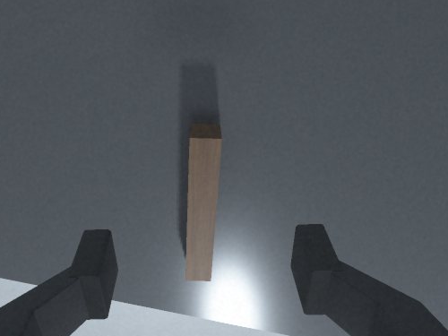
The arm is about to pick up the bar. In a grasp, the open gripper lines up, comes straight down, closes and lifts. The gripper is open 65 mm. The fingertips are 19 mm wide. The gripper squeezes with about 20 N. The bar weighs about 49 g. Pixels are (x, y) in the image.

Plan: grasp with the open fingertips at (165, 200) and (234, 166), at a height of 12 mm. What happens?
It's held firmly, and lifts cleanly.
